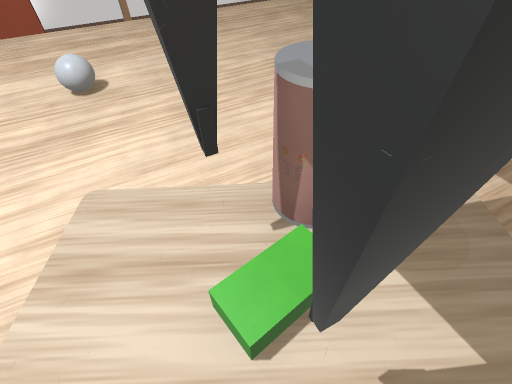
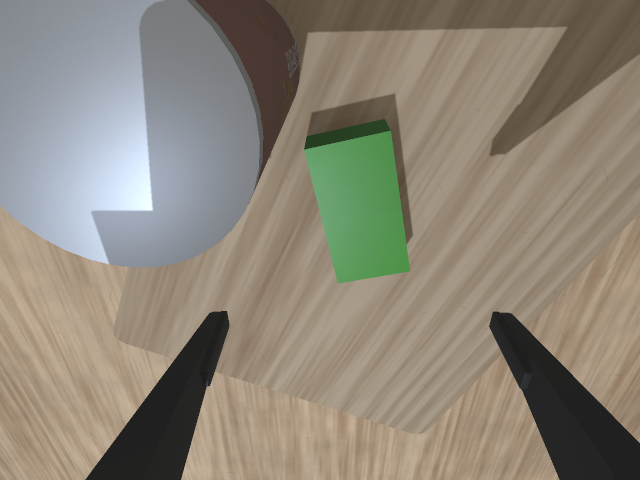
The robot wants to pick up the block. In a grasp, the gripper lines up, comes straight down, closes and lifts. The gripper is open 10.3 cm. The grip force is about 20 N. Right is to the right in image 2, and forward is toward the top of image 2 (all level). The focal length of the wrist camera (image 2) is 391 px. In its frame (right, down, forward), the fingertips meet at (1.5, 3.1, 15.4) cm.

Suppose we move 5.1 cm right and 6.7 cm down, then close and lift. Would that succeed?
No
